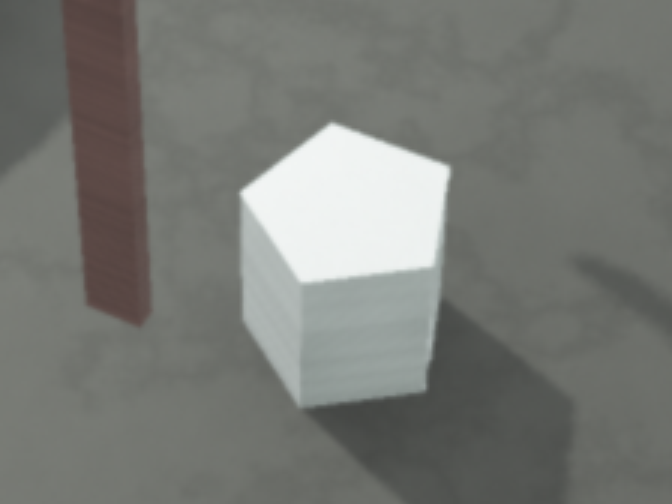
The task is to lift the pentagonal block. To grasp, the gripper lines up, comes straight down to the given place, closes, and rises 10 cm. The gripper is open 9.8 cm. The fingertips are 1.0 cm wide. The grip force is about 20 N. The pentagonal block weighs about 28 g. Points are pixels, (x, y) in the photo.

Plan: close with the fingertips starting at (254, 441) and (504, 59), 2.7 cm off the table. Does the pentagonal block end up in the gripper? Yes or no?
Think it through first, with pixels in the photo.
Way in: clear.
The fingers overlap it by 0.8 cm from their tips.
Width at the pads: 3.2 cm
Once gripped, the pads press on it about 20° from head-on.
Weight: about 28 g
Center of mass: (349, 270), 0.6 cm horizontally from the middle of where it's gripped
The pads can hold that.
Answer: Yes
